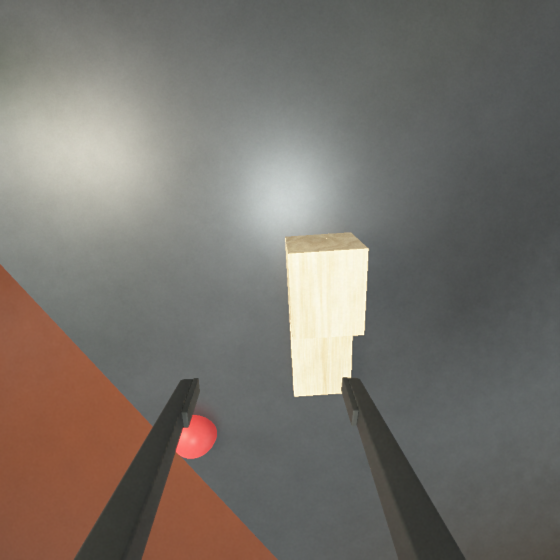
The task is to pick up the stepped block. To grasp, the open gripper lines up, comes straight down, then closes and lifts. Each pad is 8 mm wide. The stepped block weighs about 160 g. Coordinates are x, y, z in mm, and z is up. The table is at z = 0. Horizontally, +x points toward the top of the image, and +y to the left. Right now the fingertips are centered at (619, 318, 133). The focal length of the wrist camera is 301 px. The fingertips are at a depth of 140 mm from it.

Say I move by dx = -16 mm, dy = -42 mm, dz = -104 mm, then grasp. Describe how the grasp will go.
It's held firmly, and lifts cleanly.
